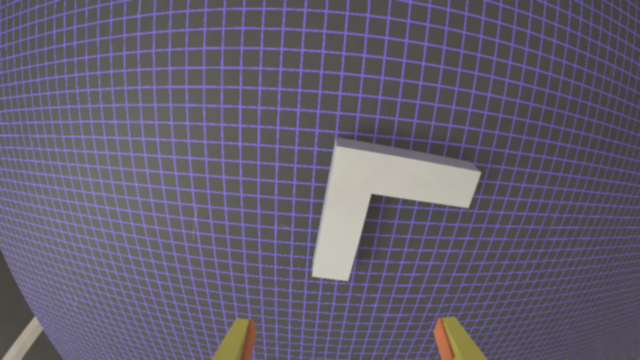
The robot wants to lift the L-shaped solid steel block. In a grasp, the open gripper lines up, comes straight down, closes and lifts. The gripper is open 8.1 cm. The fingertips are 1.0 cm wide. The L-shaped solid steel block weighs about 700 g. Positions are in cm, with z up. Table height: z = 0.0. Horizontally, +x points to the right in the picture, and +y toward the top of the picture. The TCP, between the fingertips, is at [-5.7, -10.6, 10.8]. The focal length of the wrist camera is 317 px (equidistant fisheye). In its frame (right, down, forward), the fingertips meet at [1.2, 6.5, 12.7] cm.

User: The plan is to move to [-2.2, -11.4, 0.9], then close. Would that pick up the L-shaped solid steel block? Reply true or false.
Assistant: false

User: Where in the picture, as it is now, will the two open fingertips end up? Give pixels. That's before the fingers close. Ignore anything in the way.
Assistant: [331, 226] and [441, 225]
